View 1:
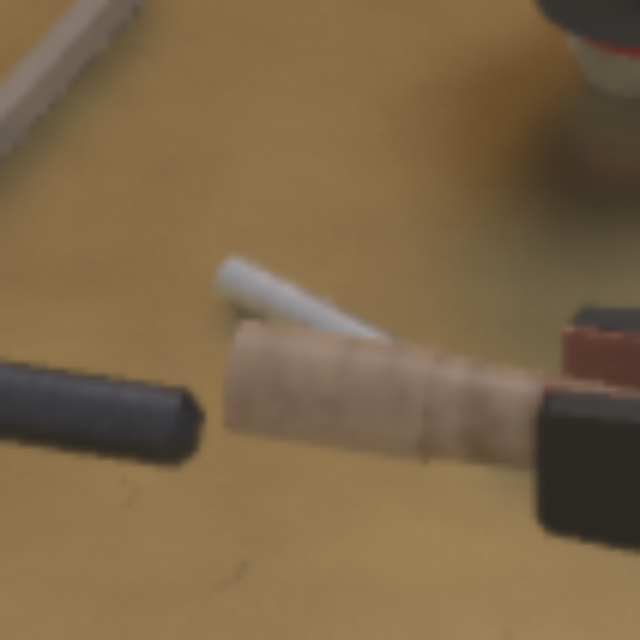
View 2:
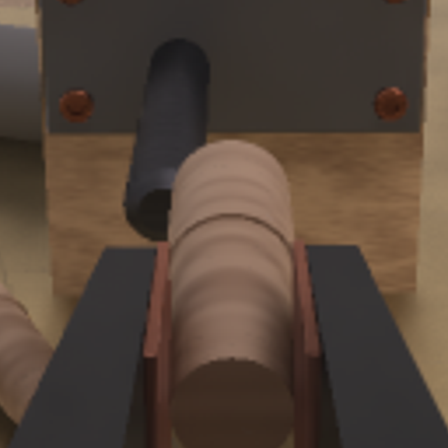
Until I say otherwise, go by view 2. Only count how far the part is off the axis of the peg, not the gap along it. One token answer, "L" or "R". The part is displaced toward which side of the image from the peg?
R

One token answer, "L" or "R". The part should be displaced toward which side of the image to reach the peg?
L

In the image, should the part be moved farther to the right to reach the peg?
No

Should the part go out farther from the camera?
Yes

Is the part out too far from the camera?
No
